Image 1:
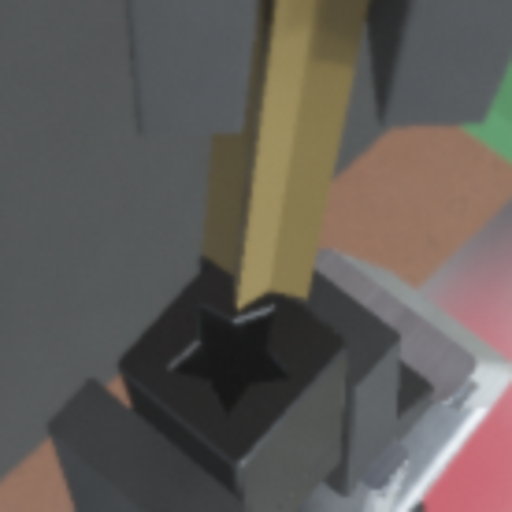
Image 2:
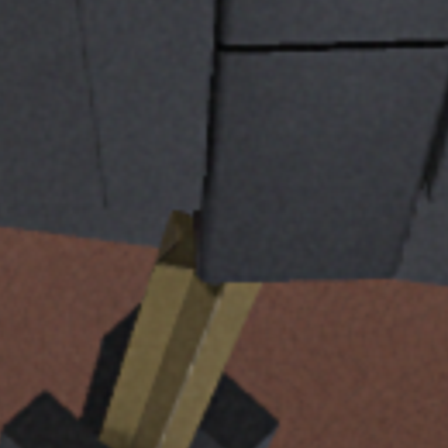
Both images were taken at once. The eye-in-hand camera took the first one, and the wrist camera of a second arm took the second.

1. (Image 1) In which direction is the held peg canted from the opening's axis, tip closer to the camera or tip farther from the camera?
Closer
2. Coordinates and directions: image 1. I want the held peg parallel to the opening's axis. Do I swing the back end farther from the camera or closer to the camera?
Closer
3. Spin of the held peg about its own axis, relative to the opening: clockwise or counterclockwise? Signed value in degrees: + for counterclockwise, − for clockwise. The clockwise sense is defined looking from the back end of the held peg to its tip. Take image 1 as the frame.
-20
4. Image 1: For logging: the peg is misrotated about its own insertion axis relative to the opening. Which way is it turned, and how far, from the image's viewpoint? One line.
clockwise 20 degrees
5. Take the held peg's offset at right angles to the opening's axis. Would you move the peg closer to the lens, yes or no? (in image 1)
Yes
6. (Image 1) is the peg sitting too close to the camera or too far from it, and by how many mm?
too far from the camera, 5.3 mm
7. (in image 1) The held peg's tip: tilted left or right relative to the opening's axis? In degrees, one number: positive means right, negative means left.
-6
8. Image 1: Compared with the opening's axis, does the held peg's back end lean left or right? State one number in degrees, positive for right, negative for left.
6
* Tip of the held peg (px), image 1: (261, 262)
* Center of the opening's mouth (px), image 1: (231, 354)
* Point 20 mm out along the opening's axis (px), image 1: (221, 282)
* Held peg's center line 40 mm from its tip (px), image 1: (299, 7)
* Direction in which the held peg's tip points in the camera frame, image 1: [0.08, 0.46, 0.89]
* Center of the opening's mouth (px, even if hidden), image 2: (291, 200)
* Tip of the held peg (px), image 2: (211, 249)
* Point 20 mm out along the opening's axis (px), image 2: (273, 311)
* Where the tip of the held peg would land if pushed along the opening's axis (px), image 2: (215, 189)
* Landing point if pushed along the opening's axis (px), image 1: (264, 299)
